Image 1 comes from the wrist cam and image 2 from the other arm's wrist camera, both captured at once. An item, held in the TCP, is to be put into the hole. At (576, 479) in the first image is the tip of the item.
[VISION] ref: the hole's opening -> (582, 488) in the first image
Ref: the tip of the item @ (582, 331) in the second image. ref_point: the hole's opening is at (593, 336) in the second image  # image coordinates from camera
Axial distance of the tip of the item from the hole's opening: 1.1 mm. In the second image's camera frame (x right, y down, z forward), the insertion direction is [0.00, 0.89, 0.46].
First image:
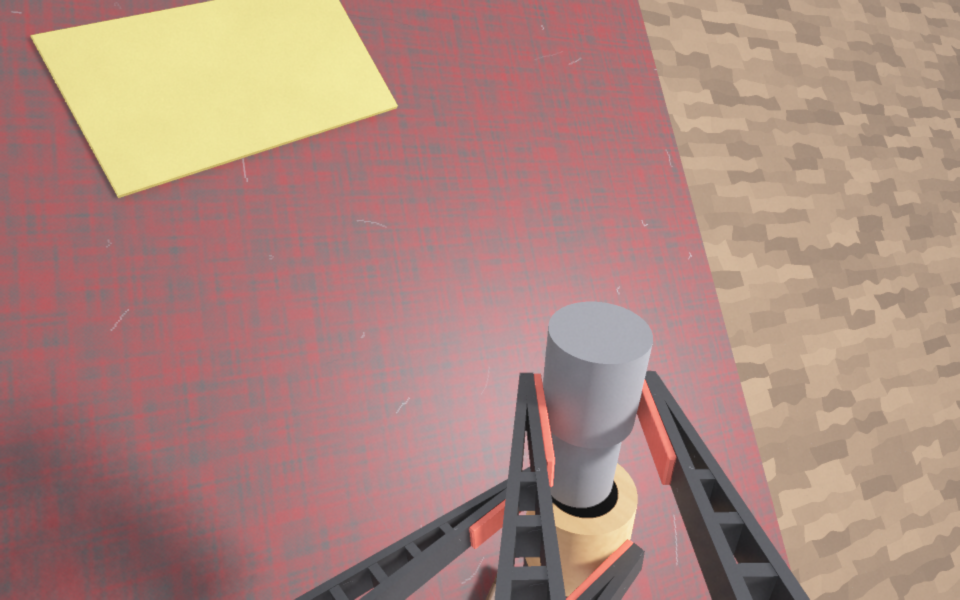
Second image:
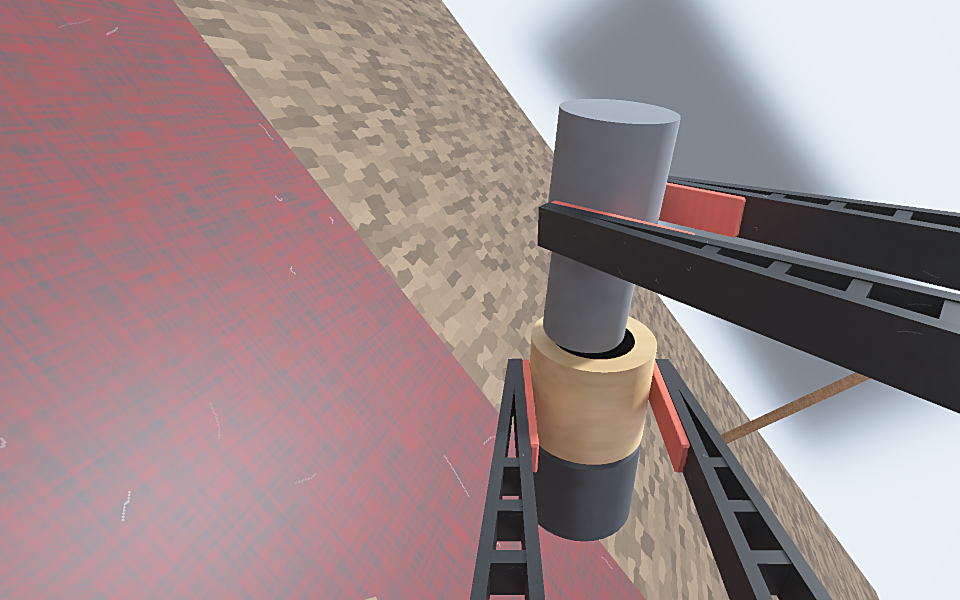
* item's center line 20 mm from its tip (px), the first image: (586, 416)
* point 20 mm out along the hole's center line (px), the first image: (590, 422)
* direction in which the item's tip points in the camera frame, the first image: [-0.01, 0.83, 0.56]
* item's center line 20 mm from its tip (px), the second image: (597, 238)
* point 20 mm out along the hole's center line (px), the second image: (602, 243)
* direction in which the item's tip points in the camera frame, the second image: [-0.05, 0.87, 0.49]
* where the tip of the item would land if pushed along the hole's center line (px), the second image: (582, 336)
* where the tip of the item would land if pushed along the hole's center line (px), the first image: (575, 482)
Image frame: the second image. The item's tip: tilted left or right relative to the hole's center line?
left
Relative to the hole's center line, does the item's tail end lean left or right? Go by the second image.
right
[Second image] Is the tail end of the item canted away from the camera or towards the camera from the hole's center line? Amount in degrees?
1.0 degrees towards
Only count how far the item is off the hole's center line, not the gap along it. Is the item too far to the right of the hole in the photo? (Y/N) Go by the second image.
N
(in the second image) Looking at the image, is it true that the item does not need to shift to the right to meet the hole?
No
